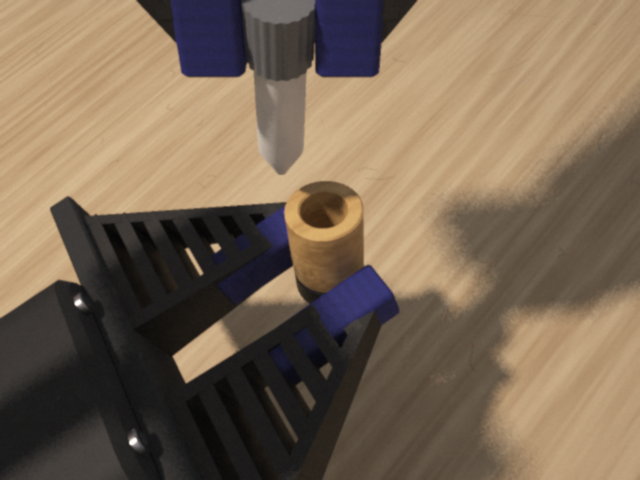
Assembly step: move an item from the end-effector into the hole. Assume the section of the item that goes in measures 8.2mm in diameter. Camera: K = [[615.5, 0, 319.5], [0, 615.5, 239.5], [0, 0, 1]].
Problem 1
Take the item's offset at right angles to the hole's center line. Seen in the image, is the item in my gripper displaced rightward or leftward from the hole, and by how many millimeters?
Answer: Leftward, 7.2 mm
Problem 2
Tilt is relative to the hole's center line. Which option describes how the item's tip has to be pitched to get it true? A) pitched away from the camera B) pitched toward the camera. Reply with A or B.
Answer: B
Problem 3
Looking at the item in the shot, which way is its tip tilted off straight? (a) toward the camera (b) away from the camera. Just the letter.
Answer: b
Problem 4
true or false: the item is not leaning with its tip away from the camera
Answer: false
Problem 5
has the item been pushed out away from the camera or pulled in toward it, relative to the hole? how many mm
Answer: pushed out away from the camera, 5.1 mm
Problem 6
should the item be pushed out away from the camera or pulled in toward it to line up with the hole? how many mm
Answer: pulled in toward the camera, 5.1 mm
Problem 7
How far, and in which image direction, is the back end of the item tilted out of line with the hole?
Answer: 5.4° to the right
